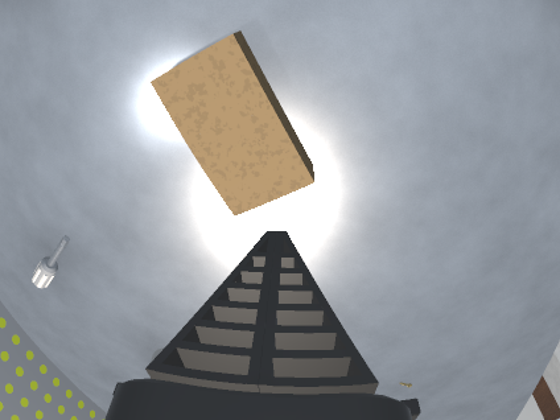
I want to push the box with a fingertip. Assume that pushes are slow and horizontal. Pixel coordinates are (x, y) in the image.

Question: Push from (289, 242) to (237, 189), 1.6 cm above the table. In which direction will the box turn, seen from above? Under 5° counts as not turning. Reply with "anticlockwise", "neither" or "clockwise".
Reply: clockwise
